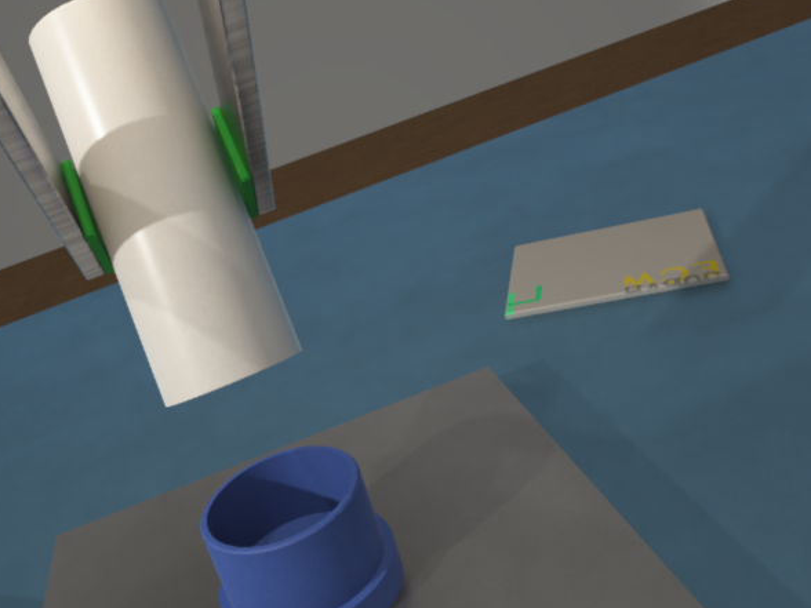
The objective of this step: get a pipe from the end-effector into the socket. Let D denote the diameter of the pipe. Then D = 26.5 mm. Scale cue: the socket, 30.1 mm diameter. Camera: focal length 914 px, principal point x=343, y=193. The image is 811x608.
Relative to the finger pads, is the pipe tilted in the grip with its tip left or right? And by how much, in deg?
0°
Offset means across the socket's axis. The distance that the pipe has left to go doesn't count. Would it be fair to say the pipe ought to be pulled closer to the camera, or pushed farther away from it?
pushed
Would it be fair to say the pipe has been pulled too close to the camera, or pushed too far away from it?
pulled
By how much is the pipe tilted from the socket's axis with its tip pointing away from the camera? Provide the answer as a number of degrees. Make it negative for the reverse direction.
-21
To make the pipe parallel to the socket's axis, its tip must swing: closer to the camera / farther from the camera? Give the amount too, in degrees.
farther, 21°
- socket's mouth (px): x=279, y=494
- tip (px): x=234, y=377
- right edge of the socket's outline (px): x=349, y=463
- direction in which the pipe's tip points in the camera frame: [0.37, 0.92, -0.10]
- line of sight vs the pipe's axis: 88°
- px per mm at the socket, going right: 5.2
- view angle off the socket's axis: 59°
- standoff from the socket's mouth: 29 mm
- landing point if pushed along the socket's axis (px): x=284, y=507
